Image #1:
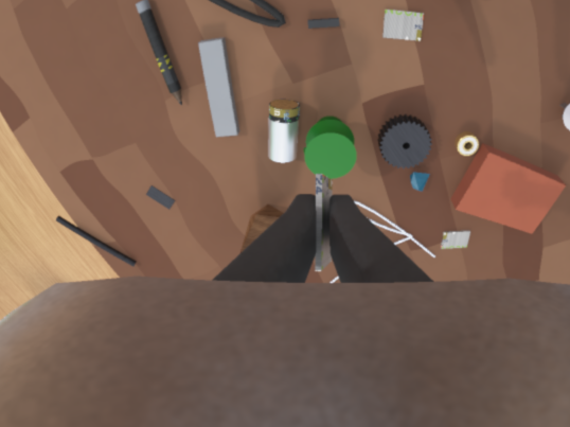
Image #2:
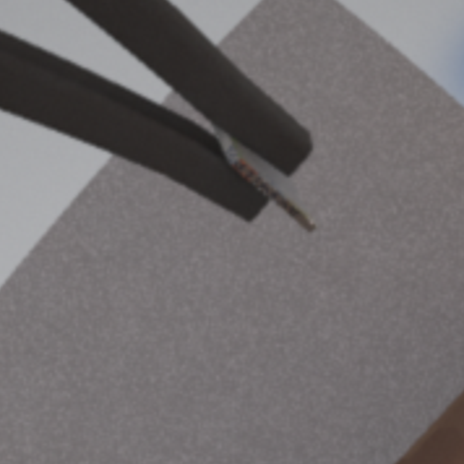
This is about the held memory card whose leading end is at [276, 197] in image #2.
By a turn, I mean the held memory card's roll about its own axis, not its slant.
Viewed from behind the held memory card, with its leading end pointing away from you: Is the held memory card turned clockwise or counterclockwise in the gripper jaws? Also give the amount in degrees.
Counterclockwise, 9 deg
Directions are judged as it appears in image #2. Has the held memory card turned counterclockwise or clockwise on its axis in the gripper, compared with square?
Clockwise
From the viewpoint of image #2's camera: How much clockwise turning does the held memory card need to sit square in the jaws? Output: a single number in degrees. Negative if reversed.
-9
